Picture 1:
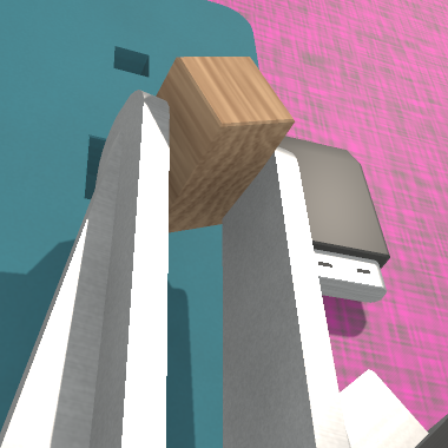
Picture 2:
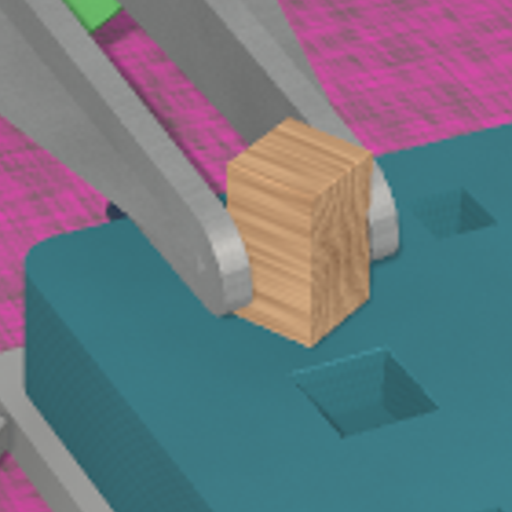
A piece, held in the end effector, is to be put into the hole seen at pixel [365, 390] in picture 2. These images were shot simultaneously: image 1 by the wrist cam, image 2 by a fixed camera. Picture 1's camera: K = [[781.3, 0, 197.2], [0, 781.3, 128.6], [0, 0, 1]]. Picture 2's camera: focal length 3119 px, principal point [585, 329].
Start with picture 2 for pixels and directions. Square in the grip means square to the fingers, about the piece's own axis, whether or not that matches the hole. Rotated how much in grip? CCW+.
+28°

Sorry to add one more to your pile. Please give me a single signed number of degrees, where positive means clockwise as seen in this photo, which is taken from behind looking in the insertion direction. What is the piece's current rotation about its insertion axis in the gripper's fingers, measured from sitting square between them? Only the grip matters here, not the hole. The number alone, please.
-28

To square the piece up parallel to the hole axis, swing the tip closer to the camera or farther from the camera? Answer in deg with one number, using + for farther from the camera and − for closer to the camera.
-2

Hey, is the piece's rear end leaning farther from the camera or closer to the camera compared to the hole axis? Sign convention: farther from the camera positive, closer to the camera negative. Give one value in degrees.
-2

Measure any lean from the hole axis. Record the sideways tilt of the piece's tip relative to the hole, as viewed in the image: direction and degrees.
Right, 3°

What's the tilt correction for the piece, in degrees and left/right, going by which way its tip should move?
3° left

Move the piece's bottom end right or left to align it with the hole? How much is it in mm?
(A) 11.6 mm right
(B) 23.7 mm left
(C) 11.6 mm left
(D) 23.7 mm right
A

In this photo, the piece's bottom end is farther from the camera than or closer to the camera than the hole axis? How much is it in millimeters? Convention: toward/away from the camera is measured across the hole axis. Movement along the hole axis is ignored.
farther, 8.3 mm

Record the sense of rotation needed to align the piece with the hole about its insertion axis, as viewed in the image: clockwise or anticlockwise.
clockwise

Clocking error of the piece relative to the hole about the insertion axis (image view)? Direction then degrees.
CCW 26 deg

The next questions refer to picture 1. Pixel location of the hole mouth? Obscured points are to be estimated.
[128, 174]

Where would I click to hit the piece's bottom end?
[170, 196]

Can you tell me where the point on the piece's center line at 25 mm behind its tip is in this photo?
[226, 104]

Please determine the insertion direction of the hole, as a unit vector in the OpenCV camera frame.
[-0.36, 0.70, 0.62]

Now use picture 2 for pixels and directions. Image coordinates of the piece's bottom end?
[298, 306]

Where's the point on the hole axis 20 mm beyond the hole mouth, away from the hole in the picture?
[373, 289]

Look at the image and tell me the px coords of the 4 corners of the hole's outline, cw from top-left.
[290, 374], [386, 347], [440, 407], [343, 436]

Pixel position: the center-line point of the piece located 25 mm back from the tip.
[299, 177]

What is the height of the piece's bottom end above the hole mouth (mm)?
9.8 mm

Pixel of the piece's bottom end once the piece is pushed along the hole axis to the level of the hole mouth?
[295, 354]

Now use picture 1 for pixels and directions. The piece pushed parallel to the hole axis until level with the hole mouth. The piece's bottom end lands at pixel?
[154, 228]
